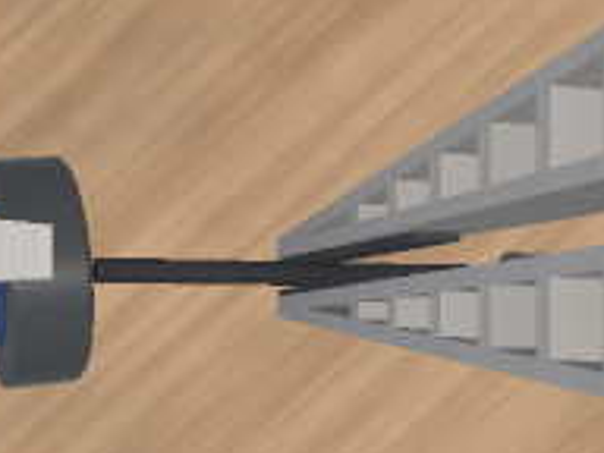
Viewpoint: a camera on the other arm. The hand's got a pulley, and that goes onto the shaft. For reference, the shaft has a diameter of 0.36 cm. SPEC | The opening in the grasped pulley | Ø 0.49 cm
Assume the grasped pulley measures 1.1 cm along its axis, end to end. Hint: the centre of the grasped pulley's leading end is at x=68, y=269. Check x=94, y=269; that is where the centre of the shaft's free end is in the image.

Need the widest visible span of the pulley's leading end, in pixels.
226
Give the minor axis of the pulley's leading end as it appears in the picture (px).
46
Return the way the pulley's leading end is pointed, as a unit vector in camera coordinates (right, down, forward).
[0.97, -0.10, 0.22]
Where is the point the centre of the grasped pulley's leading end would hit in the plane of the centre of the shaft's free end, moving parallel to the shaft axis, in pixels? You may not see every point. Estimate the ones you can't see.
x=95, y=269
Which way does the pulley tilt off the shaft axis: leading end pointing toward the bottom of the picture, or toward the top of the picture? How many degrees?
6° up
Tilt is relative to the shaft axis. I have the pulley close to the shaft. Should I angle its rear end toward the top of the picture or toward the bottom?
Top
